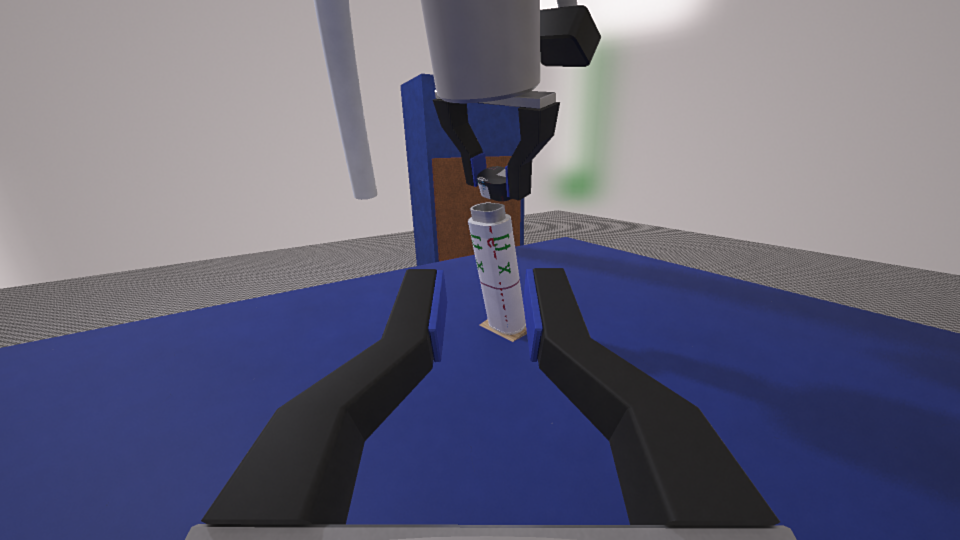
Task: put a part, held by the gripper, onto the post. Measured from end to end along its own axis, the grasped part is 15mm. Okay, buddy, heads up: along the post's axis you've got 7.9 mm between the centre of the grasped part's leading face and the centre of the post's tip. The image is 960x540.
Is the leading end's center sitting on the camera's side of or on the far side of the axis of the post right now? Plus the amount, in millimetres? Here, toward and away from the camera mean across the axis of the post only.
Can't tell exactly from this view: probably between 4.0 mm to the far side and 16.0 mm to the far side. A closer look or another angle would help.
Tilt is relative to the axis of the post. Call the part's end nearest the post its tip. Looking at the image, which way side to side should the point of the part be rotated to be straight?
Left
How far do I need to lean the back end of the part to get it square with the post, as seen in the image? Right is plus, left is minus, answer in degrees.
3°
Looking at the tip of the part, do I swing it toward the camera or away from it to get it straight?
Toward
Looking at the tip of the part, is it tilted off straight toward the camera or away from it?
Away
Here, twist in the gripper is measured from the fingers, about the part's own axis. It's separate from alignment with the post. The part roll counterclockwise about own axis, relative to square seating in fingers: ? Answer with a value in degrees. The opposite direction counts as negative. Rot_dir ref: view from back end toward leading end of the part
0
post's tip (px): (487, 207)
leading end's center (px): (500, 192)
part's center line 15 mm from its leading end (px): (496, 175)
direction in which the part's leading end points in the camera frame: [0.23, 0.72, 0.66]
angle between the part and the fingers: 8°
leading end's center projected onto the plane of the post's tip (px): (501, 201)
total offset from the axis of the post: 15.0 mm
